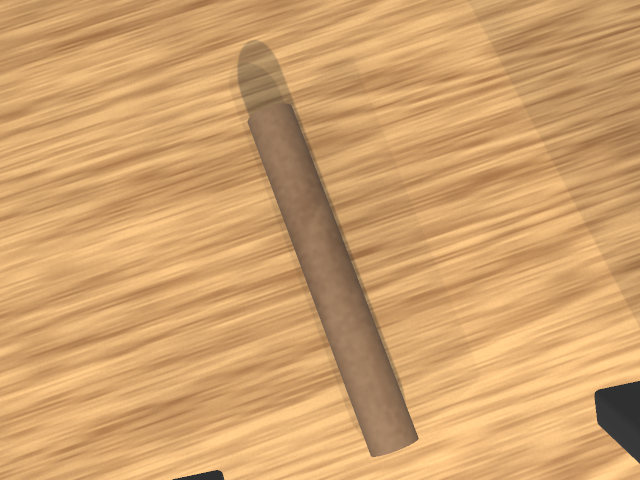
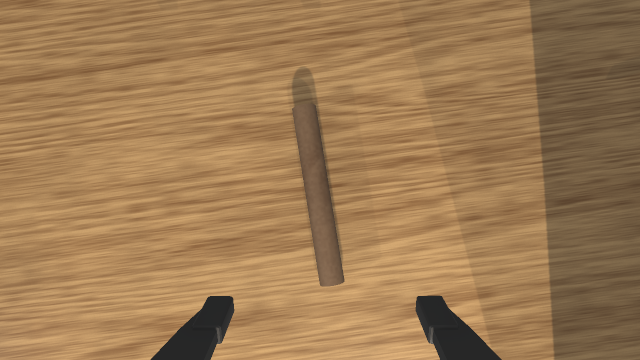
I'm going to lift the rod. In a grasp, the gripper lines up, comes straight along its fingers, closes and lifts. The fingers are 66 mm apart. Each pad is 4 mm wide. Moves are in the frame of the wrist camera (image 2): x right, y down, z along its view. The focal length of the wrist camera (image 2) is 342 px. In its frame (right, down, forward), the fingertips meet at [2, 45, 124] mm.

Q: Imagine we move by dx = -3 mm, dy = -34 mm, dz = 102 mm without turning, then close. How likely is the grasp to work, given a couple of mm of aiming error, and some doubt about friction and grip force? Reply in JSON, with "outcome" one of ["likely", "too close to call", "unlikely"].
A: {"outcome": "too close to call"}
